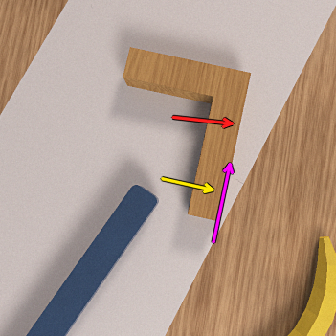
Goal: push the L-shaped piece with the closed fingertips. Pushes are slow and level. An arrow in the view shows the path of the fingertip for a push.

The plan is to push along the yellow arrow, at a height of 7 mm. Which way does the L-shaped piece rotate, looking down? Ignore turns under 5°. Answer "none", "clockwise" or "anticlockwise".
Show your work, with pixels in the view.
The push goes from [162, 178] to [212, 189].
In the view, it goes mostly right.
The center of mass is at [200, 118].
The push's line passes below the center of mass.
Pushing right, below the center of mass, turns it counterclockwise.
Answer: anticlockwise
